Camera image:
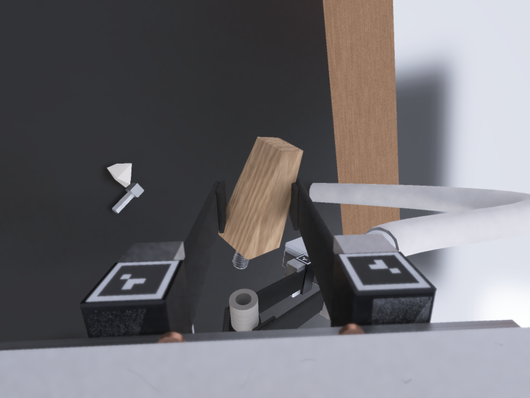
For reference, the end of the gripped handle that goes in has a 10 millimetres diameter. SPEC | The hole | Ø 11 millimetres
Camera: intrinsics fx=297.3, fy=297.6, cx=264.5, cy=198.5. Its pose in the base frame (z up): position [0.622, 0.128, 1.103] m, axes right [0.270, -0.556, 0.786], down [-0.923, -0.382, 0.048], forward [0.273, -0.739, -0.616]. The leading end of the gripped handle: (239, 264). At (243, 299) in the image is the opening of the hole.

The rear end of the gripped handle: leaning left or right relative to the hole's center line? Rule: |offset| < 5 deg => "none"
Right

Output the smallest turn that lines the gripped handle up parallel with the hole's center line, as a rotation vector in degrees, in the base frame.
[-12, 9, 11]

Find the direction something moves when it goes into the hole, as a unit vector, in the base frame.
[-0.70, -0.68, -0.21]

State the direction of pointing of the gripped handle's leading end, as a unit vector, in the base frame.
[-0.76, -0.46, -0.45]

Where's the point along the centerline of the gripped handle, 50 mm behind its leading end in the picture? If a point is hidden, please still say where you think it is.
(262, 195)

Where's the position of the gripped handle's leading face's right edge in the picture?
(246, 265)

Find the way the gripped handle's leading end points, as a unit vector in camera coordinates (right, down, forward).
[-0.30, 0.86, 0.41]

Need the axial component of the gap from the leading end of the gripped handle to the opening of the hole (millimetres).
30.4 mm

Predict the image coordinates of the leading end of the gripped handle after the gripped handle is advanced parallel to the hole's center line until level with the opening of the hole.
(242, 300)

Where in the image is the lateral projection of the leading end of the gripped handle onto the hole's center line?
(241, 263)

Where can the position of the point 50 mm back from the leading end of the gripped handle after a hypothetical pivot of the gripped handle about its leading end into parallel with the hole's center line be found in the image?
(234, 192)
